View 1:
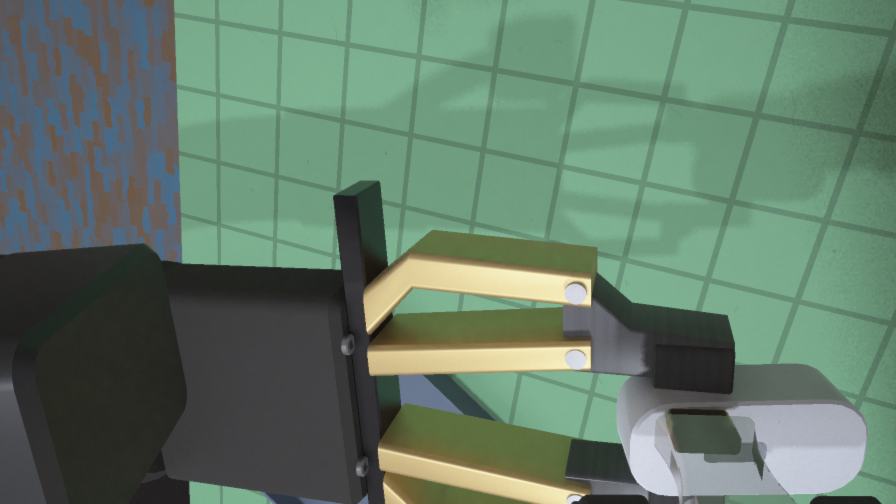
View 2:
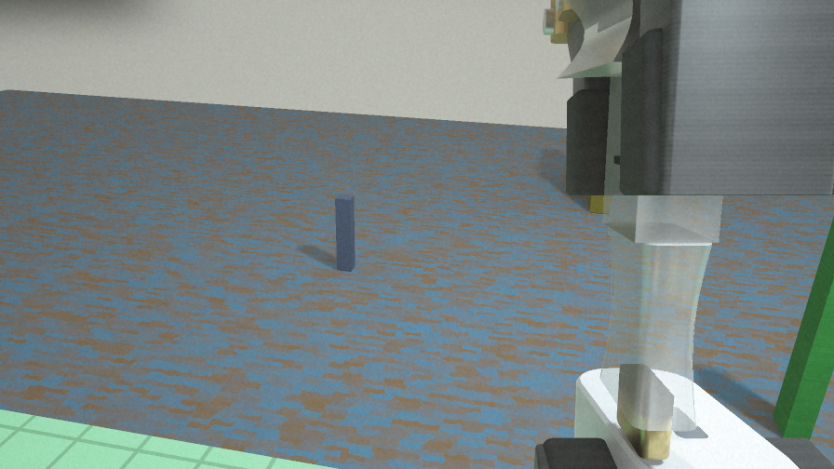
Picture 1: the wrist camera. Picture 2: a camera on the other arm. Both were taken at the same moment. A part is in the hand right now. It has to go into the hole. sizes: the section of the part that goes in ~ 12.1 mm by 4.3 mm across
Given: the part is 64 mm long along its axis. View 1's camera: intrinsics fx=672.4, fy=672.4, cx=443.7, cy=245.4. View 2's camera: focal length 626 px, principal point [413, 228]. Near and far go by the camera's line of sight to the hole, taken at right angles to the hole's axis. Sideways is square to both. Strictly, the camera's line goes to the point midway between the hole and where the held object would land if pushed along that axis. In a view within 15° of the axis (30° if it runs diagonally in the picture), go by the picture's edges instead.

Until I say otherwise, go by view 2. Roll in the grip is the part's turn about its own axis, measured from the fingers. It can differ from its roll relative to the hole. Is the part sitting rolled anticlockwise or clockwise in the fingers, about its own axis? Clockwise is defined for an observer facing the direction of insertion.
Anticlockwise

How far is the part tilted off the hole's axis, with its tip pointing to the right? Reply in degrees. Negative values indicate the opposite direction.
-1

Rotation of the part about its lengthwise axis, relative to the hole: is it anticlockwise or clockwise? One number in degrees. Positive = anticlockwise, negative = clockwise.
-1

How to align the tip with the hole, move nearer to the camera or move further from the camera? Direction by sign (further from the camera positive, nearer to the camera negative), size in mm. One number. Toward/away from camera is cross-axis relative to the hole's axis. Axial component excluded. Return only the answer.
+11.3

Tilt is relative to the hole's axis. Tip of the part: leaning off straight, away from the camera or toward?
Away

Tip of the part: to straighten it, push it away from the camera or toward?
Toward
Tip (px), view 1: [696, 417]
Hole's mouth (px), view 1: [735, 452]
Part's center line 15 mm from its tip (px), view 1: [715, 463]
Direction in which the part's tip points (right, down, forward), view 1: [0.13, -0.31, 0.94]
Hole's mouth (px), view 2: [678, 421]
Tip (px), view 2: [641, 438]
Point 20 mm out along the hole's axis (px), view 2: [684, 298]
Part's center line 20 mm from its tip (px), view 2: [650, 307]
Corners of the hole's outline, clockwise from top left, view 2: [648, 405], [676, 405], [711, 438], [680, 438]
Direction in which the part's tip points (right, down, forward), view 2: [0.00, 0.98, 0.18]
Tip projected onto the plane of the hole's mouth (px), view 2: [641, 445]
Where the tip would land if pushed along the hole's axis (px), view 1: [695, 415]

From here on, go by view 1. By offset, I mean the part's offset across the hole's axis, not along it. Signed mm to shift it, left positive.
-3.3 mm
